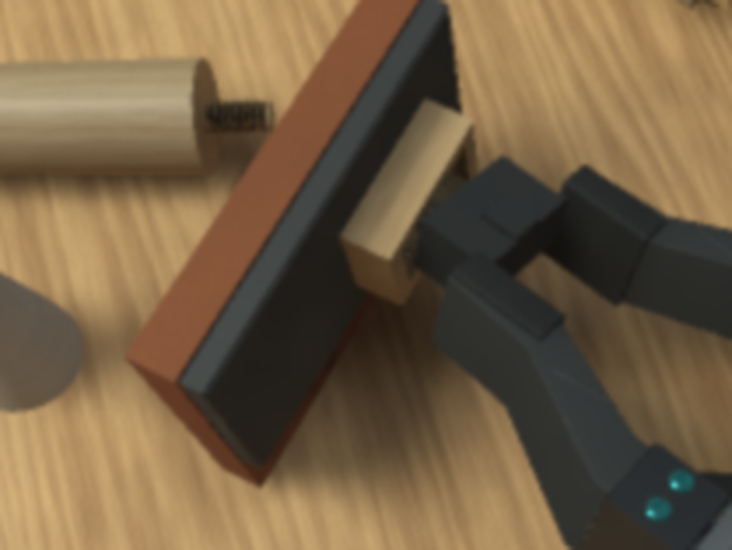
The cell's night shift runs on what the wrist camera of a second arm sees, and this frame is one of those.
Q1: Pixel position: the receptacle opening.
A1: (437, 215)
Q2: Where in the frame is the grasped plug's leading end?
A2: (457, 208)
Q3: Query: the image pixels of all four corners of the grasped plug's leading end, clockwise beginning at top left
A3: (420, 219), (502, 153), (490, 199), (412, 264)
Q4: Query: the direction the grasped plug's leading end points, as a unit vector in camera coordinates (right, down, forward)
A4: [-0.79, -0.59, 0.18]
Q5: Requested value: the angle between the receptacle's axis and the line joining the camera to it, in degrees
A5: 74°
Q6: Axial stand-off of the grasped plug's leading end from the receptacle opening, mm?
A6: 3 mm
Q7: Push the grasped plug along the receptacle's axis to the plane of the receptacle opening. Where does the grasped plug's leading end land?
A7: (444, 202)
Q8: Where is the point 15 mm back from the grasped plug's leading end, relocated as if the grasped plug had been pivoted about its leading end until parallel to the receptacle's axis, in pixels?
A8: (520, 237)
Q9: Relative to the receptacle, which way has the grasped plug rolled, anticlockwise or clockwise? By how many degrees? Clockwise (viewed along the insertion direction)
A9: clockwise, 19°
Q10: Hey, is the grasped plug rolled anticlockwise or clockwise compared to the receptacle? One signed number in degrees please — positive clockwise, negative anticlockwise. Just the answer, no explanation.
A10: 19
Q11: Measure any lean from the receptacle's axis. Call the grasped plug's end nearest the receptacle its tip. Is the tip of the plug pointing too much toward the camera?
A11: No
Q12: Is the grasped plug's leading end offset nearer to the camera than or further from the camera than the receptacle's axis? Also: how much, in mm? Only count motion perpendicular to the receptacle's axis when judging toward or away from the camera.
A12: Hard to tell from this view: probably between 9 mm nearer and 3 mm further. A closer look or another angle would help.
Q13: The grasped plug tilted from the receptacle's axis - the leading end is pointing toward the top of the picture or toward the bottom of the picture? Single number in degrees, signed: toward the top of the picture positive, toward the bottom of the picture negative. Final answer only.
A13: 11
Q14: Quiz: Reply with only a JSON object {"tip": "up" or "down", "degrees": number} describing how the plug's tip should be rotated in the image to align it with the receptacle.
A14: {"tip": "down", "degrees": 11}
